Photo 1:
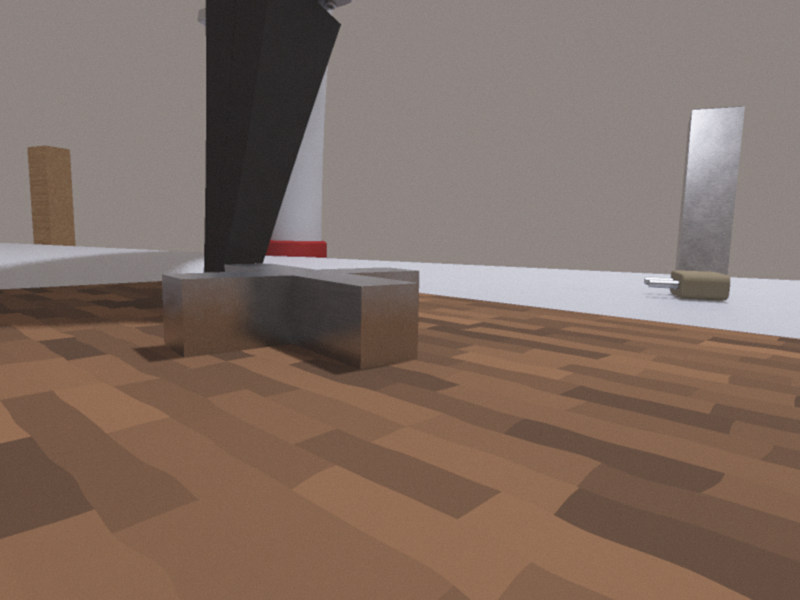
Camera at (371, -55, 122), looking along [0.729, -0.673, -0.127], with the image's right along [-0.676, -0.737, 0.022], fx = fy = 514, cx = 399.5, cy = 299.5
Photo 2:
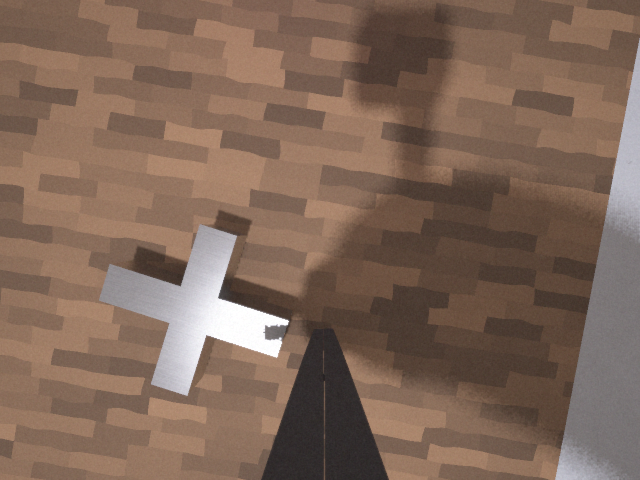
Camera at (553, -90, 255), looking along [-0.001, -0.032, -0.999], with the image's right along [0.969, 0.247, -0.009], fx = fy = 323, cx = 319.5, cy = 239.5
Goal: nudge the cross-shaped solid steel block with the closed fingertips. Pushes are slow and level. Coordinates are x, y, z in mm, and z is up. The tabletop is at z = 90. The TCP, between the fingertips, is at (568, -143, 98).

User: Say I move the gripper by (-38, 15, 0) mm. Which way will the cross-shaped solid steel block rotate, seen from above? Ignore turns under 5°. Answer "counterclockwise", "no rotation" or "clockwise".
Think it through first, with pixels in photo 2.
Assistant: The push goes from (323, 343) to (257, 294).
In photo 2, it goes mostly left.
The center of mass is at (201, 305).
The push's line passes above the center of mass.
Pushing left, above the center of mass, turns it counterclockwise.
Answer: counterclockwise
